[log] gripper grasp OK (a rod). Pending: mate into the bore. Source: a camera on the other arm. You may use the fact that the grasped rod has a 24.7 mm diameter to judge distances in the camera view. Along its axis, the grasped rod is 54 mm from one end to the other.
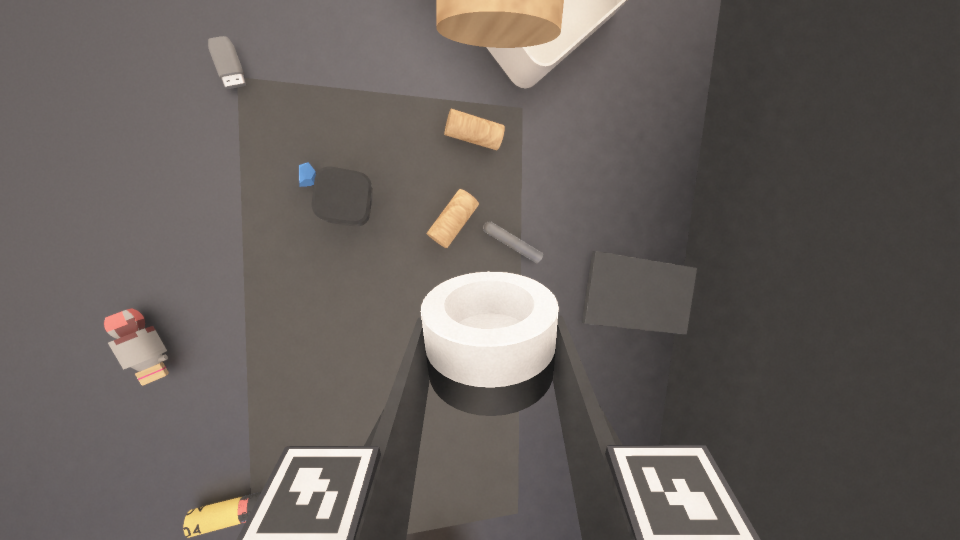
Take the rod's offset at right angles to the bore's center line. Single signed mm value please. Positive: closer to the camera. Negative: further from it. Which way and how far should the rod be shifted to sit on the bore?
-2.6
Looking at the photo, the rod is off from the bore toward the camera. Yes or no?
Yes
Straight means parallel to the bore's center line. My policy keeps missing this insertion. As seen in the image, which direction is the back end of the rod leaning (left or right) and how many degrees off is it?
Right, 4 degrees
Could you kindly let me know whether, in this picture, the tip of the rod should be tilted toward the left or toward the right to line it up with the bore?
The tip should be tilted toward the right.
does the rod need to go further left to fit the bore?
yes
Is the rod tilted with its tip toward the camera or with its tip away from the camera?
It's tilted 8° with its tip toward the camera.
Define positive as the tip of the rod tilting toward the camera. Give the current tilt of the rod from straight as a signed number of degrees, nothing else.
8
